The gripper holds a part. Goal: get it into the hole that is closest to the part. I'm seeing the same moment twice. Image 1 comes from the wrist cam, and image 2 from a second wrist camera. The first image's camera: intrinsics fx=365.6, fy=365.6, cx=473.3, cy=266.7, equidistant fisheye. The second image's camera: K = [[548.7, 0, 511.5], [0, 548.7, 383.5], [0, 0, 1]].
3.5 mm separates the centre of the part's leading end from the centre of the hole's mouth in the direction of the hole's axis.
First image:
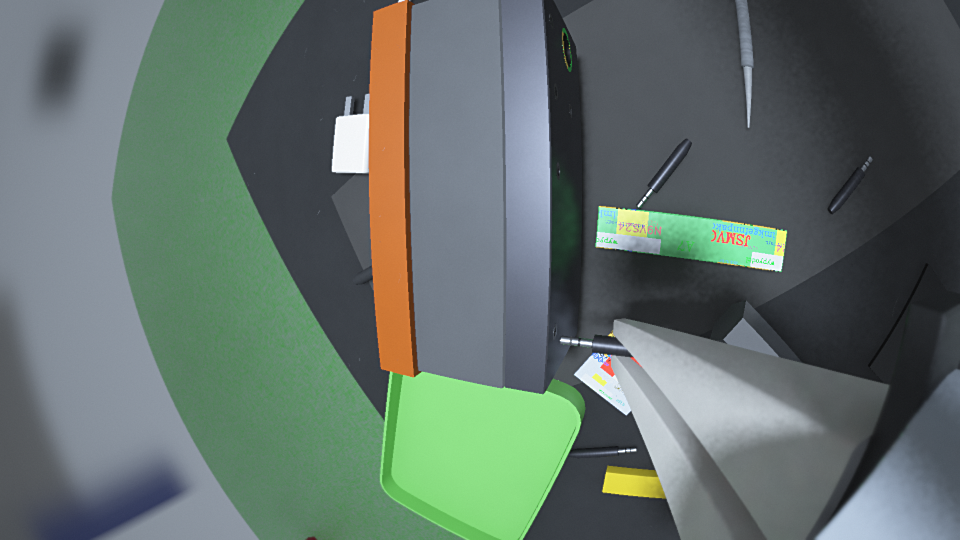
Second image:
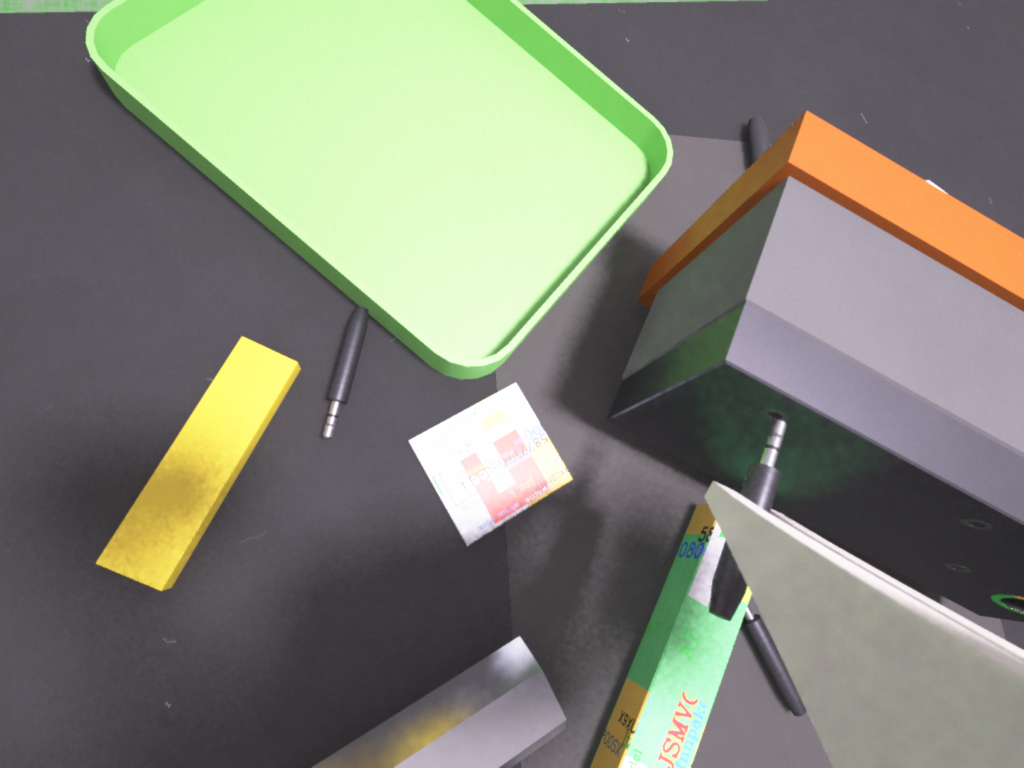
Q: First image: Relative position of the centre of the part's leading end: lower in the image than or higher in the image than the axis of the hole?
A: lower
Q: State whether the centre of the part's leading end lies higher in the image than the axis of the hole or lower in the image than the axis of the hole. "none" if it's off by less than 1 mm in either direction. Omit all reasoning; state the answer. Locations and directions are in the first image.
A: lower
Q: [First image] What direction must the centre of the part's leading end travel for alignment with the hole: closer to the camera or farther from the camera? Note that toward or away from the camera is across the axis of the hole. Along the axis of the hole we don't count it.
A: farther
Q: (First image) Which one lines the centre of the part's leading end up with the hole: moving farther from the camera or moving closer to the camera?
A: farther
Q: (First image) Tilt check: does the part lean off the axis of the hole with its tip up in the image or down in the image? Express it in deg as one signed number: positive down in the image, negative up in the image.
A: -0.5
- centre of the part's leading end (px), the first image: (560, 339)
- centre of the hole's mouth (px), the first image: (554, 332)
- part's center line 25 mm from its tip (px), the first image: (620, 346)
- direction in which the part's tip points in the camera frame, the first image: [-0.91, -0.07, 0.42]
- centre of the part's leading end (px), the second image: (780, 421)
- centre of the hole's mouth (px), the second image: (774, 415)
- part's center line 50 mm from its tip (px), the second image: (721, 609)
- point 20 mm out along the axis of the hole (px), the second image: (754, 482)
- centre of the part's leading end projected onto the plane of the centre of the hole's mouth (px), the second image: (783, 409)
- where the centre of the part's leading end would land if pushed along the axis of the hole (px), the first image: (551, 338)
